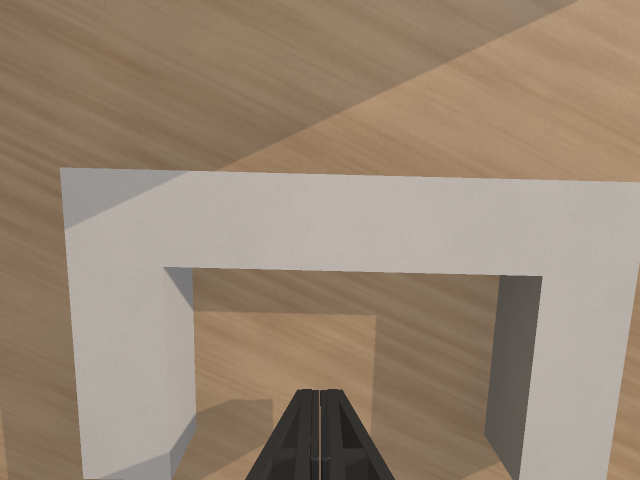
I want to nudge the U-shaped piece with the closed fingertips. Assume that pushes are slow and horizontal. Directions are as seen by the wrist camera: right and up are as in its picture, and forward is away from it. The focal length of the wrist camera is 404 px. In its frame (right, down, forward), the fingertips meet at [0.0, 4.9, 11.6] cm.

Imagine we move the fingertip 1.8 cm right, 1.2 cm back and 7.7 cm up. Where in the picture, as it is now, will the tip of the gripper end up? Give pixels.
[390, 131]

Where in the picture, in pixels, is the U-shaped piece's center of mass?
[348, 286]

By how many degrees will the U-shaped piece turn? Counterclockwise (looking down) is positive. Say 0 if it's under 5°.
0

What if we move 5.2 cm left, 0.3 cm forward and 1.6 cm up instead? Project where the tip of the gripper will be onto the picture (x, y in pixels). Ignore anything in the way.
[140, 353]

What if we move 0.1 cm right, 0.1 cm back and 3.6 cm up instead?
[322, 285]

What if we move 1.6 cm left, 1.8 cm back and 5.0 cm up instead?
[254, 236]
